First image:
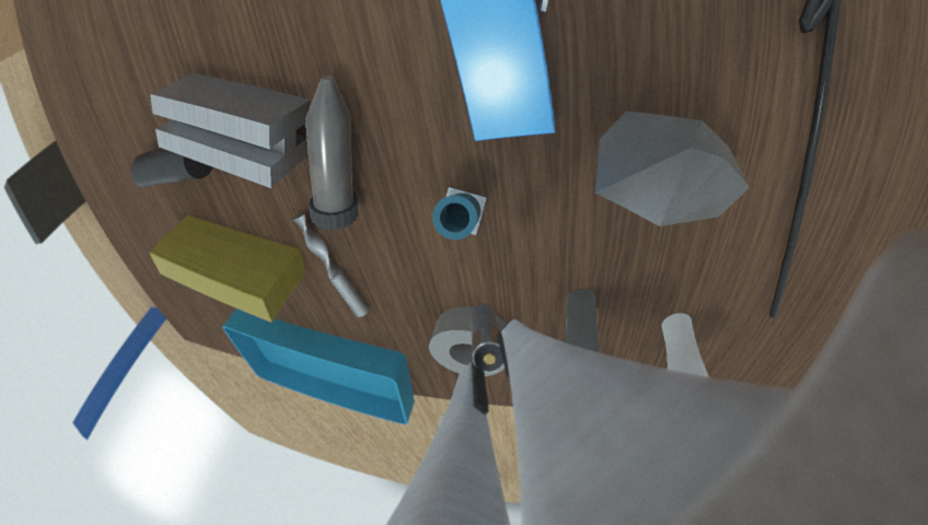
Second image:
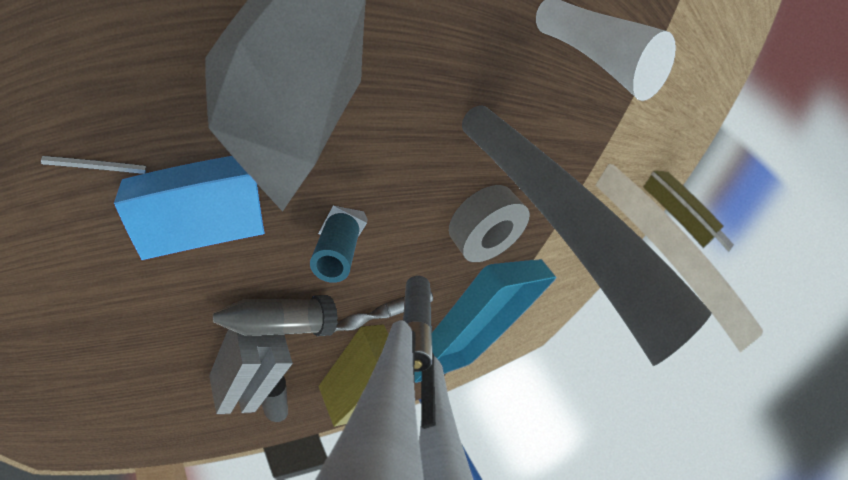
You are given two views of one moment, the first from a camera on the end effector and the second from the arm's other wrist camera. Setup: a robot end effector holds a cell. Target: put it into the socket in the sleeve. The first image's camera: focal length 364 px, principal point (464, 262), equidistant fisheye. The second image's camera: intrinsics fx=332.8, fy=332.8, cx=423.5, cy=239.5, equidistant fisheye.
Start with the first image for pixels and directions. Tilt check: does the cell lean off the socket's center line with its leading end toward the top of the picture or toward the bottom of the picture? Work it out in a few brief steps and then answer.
Leading end at (482, 315)
30 mm back along its center line: (486, 341)
If it were straight, that would be at (478, 346)
The difference has a component of 4.8 px toward the top of the picture
At about 2.6 px/mm, that's 4.8 / 2.6 = 1.8 mm
Its tail end leans asin(1.8 / 30) = 3° that way, so its leading end points toward the bottom of the picture
Answer: Down
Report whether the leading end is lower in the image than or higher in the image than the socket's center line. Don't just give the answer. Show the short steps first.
Leading end at (482, 315), socket at (454, 217)
Gap along the axis ≈ 14.7 mm
Pushed straight in, it lands at (484, 303)
Its miss has a component of 86.0 px toward the bottom of the picture
Scale that way ≈ 2.18 px/mm
Offset = 86.0 / 2.18 = 39.4 mm
Answer: Lower
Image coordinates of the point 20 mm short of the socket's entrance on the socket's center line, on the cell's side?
(448, 222)
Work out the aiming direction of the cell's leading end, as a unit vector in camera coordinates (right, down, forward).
[0.00, -0.16, 0.99]
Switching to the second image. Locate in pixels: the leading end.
(417, 285)
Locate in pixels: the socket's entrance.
(329, 266)
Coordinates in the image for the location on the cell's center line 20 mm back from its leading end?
(417, 315)
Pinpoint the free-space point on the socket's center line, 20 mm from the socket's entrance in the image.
(321, 295)
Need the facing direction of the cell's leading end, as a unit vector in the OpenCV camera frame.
[0.00, -0.46, 0.89]
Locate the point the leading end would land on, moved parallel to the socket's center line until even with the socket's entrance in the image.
(417, 264)
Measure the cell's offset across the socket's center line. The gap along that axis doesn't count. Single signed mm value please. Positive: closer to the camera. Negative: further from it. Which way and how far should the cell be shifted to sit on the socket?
-9.5
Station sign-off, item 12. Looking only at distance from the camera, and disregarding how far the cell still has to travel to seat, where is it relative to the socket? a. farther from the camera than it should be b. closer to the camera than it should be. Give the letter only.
b
